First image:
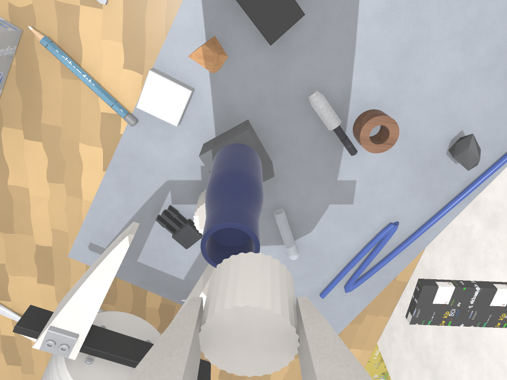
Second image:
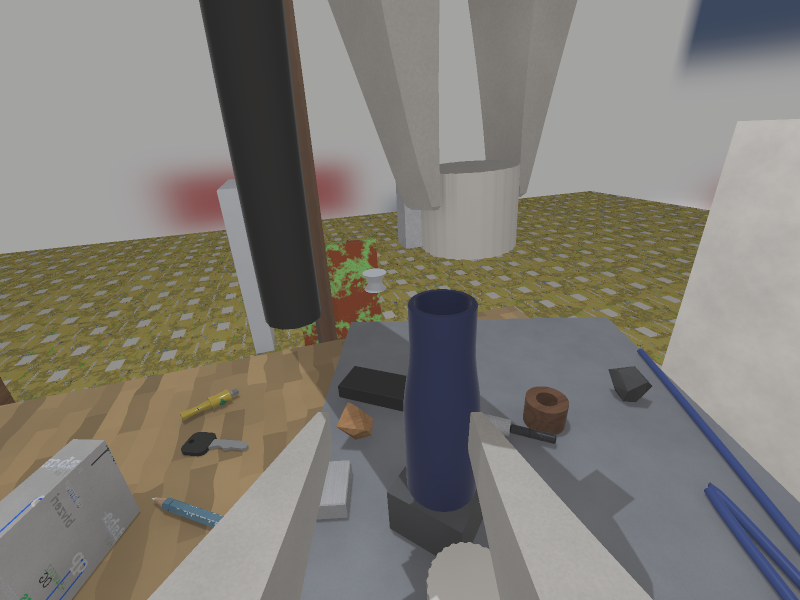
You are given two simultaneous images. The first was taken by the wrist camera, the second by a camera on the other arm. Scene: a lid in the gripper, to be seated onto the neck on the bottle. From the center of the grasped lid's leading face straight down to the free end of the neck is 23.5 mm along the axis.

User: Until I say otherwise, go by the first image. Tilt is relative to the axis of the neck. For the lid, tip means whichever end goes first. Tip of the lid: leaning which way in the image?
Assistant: Right

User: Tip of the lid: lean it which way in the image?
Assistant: Left

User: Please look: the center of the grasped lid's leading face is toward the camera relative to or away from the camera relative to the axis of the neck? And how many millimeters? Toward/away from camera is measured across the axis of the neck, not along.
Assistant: Away, 2.1 mm

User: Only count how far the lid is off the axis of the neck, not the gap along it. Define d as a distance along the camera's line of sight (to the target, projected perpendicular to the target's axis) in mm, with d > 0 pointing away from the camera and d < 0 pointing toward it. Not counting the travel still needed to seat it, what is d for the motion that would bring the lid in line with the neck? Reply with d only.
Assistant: -2.1
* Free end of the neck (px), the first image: (230, 248)
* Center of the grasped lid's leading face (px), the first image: (251, 286)
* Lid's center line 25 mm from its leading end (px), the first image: (249, 333)
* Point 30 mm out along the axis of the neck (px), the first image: (226, 292)
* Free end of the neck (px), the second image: (442, 302)
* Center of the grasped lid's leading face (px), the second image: (468, 244)
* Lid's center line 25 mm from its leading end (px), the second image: (468, 178)
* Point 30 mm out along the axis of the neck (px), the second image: (442, 230)
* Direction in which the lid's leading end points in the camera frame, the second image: [0.08, 0.90, 0.44]
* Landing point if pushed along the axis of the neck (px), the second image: (466, 298)
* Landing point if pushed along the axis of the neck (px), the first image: (251, 252)
